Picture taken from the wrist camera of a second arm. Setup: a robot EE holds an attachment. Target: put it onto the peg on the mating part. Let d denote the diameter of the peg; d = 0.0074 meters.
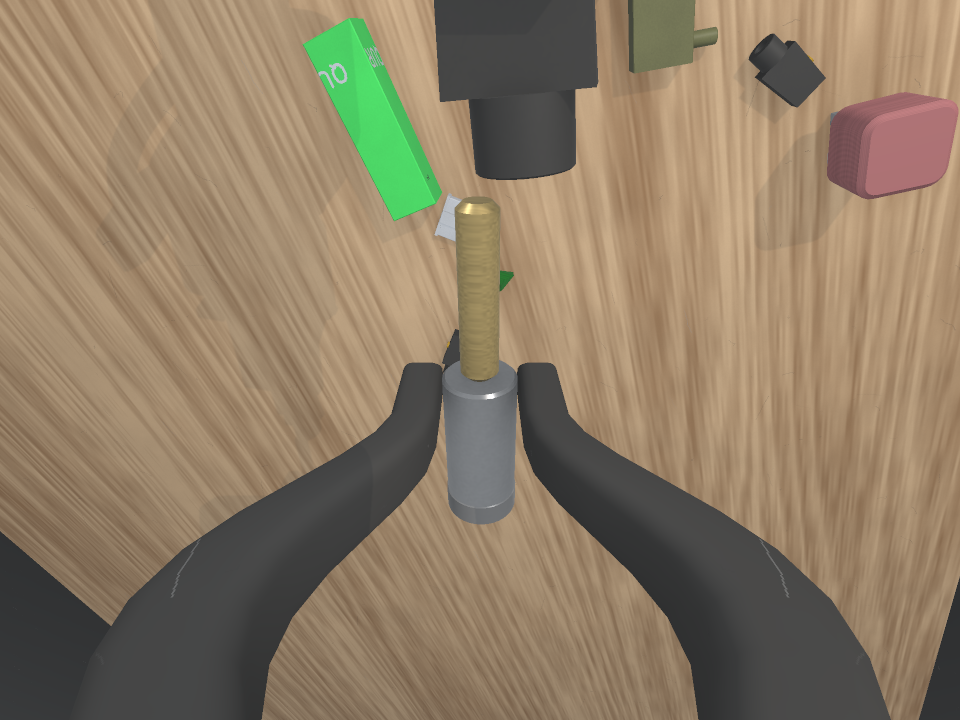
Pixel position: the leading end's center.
(525, 169)
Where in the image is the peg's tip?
(477, 200)
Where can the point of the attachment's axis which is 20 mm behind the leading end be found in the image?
(517, 10)
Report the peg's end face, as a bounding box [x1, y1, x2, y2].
[462, 196, 492, 204]
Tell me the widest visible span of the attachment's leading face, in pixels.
100 px
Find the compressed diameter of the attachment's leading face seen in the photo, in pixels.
19 px
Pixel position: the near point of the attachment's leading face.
(527, 179)
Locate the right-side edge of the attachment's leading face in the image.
(575, 164)
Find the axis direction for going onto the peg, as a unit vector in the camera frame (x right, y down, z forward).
[0.01, 0.85, 0.52]
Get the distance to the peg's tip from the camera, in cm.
8.5 cm
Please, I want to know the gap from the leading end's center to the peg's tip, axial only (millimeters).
4.8 mm
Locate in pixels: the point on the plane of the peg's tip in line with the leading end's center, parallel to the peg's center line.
(524, 201)
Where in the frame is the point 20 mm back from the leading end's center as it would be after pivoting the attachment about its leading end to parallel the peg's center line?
(530, 9)
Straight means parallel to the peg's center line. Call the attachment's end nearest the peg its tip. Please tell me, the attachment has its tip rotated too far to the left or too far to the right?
Too far to the right.
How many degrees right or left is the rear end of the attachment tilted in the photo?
5° left.
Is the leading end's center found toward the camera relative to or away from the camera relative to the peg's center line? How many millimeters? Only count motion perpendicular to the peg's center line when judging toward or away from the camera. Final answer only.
toward, 1.0 mm
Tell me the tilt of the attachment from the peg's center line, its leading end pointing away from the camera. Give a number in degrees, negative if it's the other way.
-1
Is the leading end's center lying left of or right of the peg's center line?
right
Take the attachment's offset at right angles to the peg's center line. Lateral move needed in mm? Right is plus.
-7.4 mm
